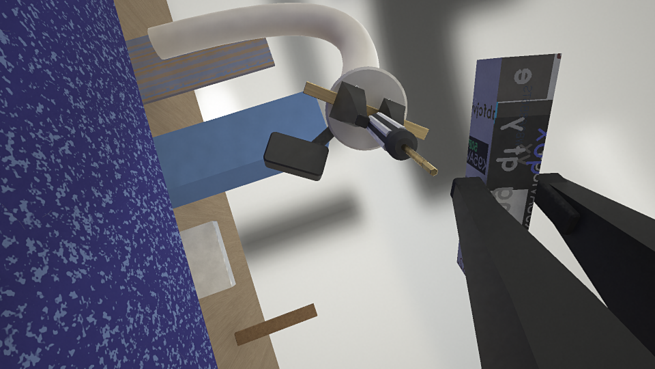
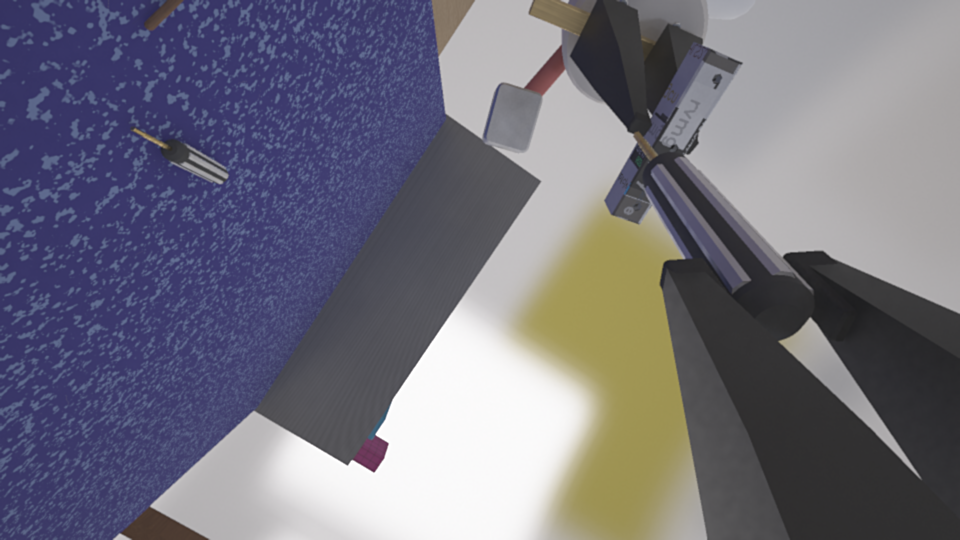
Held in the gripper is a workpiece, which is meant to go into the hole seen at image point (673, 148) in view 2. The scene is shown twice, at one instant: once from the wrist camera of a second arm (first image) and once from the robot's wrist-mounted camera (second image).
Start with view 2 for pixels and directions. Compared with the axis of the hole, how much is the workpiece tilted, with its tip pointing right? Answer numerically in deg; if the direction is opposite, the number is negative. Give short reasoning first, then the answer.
Tip at (636, 135)
50 mm back along its center line: (673, 183)
If it were straight, that would be at (682, 186)
The difference has a component of 9.9 px left
At about 3.24 px/mm, that's 9.9 / 3.24 = 3.1 mm
Its back end leans asin(3.1 / 50) = 4° that way, so its tip points right
So: 4
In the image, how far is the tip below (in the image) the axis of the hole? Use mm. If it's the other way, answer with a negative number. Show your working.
Tip at (636, 135), hole at (673, 148)
Gap along the axis ≈ 2.7 mm
Pushed straight in, it lands at (635, 133)
Its miss has a component of 15.6 px up in the image
Scale that way ≈ 2.46 px/mm
Offset = 15.6 / 2.46 = 6.3 mm
So: -6.3
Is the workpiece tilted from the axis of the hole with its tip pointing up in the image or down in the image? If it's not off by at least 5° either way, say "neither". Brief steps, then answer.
Tip at (636, 135)
50 mm back along its center line: (673, 183)
If it were straight, that would be at (682, 186)
The difference has a component of 3.1 px up in the image
At about 3.13 px/mm, that's 3.1 / 3.13 = 1.0 mm
Its back end leans asin(1.0 / 50) = 1° that way, so its tip points down in the image
So: neither
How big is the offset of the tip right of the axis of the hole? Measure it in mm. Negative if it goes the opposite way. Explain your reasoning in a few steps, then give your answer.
Tip at (636, 135), hole at (673, 148)
Gap along the axis ≈ 2.7 mm
Pushed straight in, it lands at (635, 133)
Its miss has a component of 42.4 px left
Scale that way ≈ 2.43 px/mm
Offset = 42.4 / 2.43 = 17.4 mm
So: -17.4
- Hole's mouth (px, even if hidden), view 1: (490, 171)
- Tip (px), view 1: (434, 172)
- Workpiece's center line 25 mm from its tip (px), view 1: (413, 154)
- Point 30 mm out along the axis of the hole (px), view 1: (457, 150)
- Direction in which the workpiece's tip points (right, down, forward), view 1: [0.03, 0.35, -0.94]
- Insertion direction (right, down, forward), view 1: [-0.03, 0.35, -0.94]
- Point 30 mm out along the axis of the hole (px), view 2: (703, 177)
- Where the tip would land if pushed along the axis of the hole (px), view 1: (436, 174)
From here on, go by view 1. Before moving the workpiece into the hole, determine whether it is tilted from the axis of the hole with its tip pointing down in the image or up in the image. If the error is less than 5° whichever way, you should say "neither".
neither
